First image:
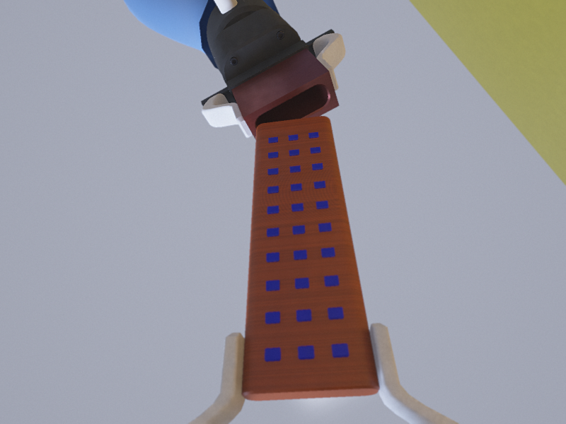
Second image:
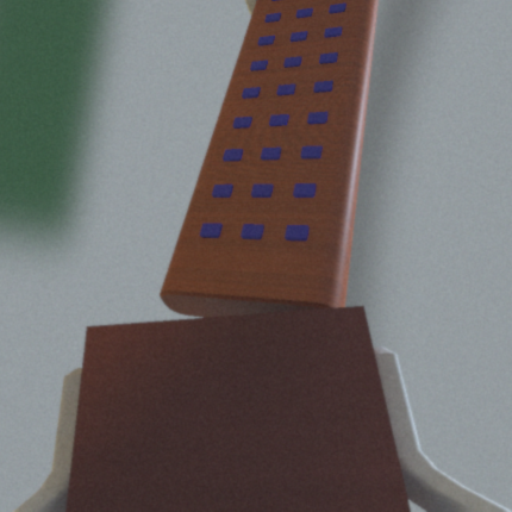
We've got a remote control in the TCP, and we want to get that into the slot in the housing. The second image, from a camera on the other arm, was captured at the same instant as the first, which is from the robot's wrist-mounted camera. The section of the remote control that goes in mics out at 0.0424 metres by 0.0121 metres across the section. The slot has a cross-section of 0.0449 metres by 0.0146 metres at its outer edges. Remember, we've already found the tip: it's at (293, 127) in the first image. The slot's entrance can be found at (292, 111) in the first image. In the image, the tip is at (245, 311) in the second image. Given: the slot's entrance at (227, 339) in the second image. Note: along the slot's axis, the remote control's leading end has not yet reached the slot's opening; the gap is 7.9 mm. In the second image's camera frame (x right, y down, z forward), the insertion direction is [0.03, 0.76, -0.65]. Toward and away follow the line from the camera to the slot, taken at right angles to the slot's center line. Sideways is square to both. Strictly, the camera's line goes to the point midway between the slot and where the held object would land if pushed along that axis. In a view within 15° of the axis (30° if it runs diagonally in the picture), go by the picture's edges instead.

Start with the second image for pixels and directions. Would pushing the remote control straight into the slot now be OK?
No. Swing the remote control's tail end 16 deg left, pivoting on its tip. Twist it 14 deg counterclockwise, as seen from its tail end. Shift the remote control 4.2 mm left and 4.5 mm toward the camera. Then guide it straight in.
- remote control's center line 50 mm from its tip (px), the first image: (297, 191)
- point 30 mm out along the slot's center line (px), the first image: (310, 138)
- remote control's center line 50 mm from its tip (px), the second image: (283, 143)
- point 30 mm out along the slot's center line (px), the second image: (220, 218)
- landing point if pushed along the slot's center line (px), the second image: (248, 346)
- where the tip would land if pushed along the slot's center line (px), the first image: (289, 121)
